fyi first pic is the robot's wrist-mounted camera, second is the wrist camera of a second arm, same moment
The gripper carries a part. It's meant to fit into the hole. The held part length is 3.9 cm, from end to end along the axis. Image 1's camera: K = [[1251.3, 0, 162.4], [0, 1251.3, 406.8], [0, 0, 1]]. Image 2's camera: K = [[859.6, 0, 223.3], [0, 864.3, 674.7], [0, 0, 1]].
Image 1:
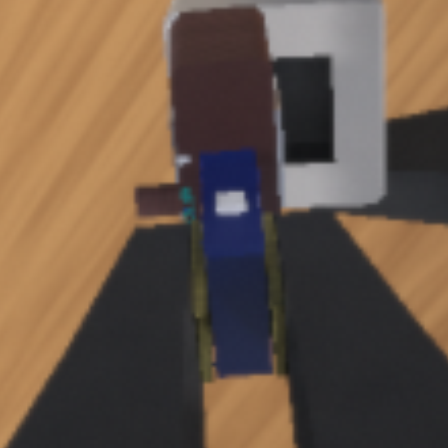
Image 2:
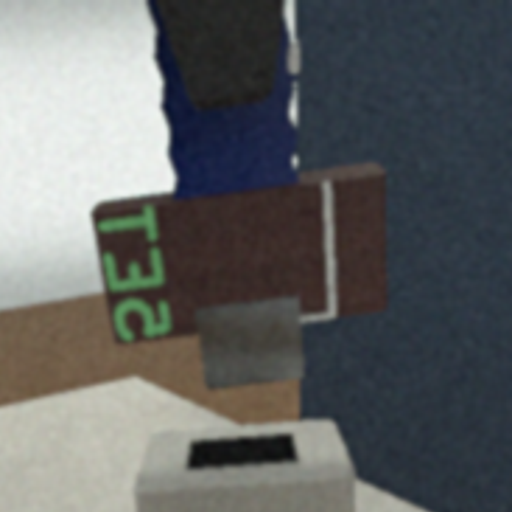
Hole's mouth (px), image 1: x=276, y=113
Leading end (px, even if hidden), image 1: x=226, y=127
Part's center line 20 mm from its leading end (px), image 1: x=232, y=213
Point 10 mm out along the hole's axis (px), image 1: x=272, y=147
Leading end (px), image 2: x=253, y=369
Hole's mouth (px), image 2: x=241, y=450
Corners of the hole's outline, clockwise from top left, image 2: x=190, y=440, x=292, y=432, x=299, y=462, x=185, y=470
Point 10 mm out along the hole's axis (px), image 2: x=236, y=367
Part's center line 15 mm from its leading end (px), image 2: x=240, y=237
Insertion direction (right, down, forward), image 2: [0.07, 0.86, 0.50]
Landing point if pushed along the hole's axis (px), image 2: x=257, y=438
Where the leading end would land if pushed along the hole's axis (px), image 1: x=232, y=98
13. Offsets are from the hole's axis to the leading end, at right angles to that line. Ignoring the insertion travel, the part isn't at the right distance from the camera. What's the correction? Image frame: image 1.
Move it farther from the camera.
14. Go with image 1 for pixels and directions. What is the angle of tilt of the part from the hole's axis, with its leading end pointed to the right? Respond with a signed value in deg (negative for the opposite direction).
-7
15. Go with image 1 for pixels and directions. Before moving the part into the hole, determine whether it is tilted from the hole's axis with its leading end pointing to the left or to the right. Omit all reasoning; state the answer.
Left
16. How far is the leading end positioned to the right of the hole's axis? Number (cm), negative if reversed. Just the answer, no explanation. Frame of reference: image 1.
-0.55
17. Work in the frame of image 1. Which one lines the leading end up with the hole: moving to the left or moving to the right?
Right
